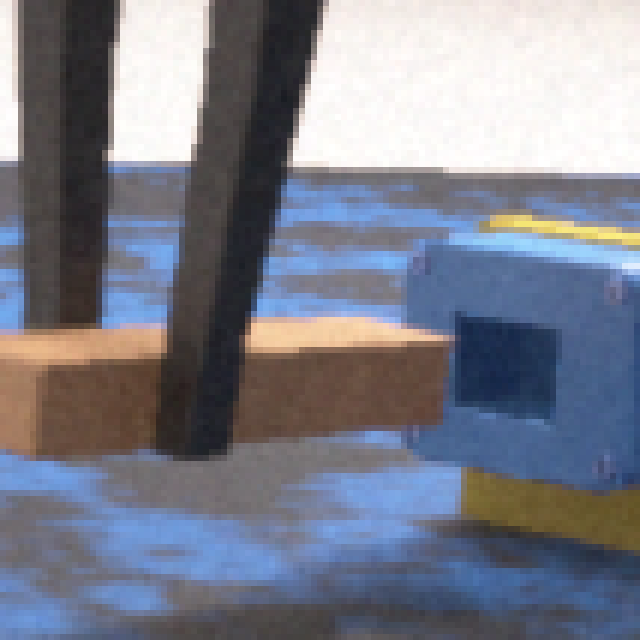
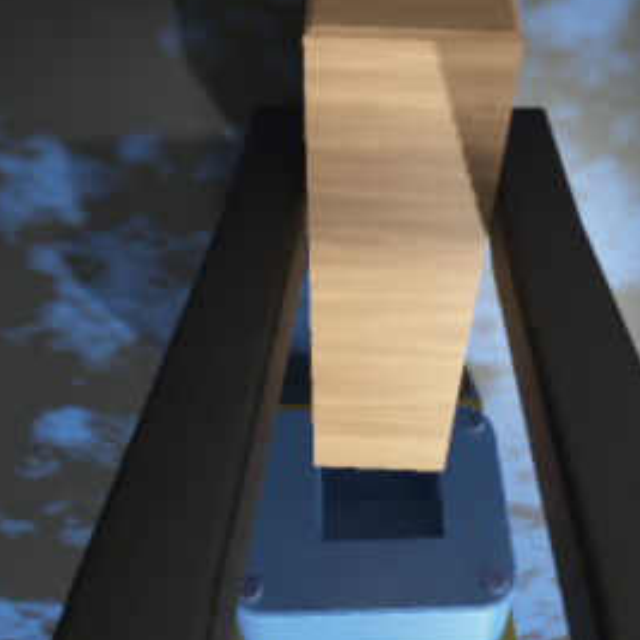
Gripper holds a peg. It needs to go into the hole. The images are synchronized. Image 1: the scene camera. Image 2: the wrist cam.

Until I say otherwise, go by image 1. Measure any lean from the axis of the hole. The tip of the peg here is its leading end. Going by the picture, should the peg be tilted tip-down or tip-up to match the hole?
tip-up
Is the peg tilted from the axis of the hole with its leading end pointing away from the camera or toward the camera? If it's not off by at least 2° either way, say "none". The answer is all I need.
none
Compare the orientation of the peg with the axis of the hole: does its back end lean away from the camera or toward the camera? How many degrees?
Away, 1.4°
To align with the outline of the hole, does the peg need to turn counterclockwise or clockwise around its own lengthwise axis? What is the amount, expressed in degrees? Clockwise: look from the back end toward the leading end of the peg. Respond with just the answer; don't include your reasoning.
Counterclockwise, 3.3°
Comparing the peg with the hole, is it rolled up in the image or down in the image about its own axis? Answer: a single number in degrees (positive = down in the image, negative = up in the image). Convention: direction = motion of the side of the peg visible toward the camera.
3.3
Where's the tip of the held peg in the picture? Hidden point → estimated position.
(402, 370)
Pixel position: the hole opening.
(503, 369)
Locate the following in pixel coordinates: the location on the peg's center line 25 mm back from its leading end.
(318, 375)
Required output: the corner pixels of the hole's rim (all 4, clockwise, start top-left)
(455, 314), (558, 330), (552, 425), (449, 406)
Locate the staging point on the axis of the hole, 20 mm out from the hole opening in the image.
(443, 376)
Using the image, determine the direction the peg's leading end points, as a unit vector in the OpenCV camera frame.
[0.60, 0.01, 0.80]
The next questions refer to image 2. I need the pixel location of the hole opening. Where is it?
(379, 494)
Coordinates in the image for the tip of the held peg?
(379, 428)
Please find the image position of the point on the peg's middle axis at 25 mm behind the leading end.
(384, 363)
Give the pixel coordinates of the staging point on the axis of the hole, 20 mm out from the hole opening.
(380, 451)
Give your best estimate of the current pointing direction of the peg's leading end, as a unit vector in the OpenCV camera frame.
[-0.02, 0.73, 0.69]
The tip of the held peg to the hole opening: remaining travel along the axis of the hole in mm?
33.9 mm
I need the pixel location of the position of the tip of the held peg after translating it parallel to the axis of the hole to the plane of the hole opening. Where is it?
(378, 504)
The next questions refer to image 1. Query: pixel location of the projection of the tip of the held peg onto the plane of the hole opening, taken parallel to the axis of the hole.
(505, 358)
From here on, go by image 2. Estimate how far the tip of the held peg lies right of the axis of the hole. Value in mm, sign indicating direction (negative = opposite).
-0.3
